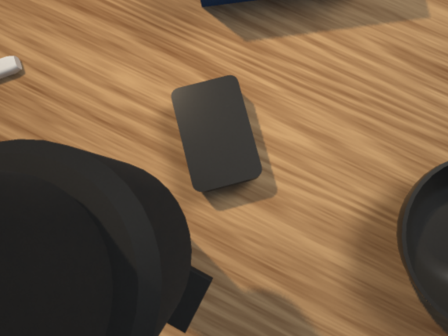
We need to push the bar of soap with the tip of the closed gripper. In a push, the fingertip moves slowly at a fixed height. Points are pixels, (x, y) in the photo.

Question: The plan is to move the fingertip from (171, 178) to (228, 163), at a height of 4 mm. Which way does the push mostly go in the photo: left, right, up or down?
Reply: right

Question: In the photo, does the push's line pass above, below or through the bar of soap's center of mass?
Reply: Below it

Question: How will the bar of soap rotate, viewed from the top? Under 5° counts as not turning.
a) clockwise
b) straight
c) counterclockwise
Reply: c
